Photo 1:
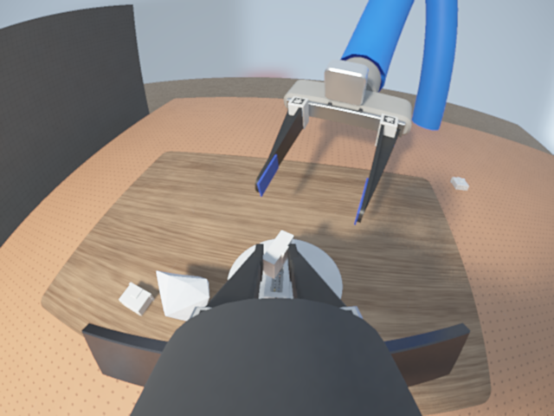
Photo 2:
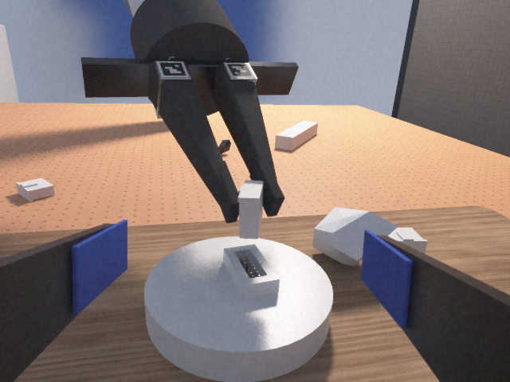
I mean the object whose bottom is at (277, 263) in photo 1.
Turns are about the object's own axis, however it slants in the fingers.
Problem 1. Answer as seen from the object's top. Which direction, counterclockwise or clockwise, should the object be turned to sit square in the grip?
Counterclockwise
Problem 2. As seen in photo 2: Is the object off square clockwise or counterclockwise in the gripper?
Clockwise
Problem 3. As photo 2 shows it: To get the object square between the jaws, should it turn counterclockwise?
Yes
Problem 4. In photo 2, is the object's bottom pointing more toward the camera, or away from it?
Away
